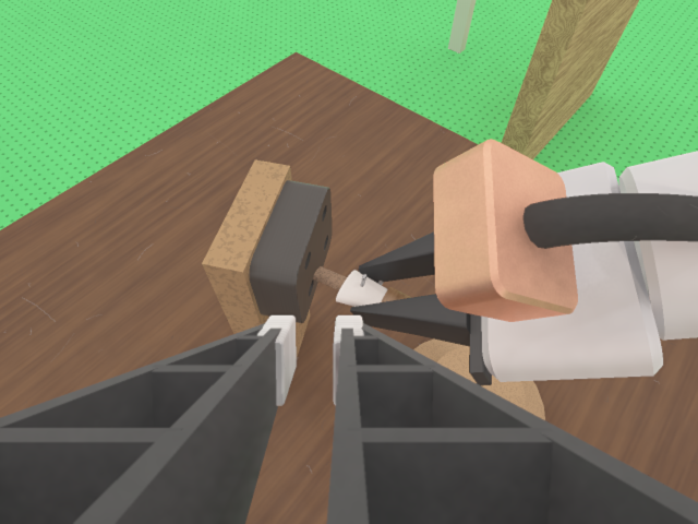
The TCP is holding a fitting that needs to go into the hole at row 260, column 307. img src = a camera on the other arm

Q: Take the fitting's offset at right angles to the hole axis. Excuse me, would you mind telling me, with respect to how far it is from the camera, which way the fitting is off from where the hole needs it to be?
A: Too far from the camera
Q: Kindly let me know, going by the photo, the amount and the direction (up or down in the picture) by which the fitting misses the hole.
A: Down, 5.7 mm
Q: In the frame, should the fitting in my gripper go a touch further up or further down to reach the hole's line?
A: up
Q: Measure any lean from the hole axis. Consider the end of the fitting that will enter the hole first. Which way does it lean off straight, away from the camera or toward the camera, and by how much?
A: Away from the camera, 7°
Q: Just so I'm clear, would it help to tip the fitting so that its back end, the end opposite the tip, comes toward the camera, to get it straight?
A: No
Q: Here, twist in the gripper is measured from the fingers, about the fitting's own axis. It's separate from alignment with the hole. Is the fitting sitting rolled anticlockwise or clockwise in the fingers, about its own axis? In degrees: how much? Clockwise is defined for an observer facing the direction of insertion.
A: Unclear from this view: probably between 34° clockwise and 4° clockwise. I'd look again from closer, or from another side.
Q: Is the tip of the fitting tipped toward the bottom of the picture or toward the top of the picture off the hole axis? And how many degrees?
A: Up, 11°
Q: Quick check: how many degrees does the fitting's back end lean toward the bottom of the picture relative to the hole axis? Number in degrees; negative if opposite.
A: 11
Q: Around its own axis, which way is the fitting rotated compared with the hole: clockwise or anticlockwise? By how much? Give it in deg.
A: Unclear from this view: probably between 37° clockwise and 6° clockwise. I'd look again from closer, or from another side.
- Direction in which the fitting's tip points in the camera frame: [-0.90, -0.37, 0.24]
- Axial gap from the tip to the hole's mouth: 4.5 mm
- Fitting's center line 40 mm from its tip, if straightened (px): [387, 287]
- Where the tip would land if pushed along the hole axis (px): [309, 271]
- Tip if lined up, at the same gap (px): [316, 262]
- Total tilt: 13°
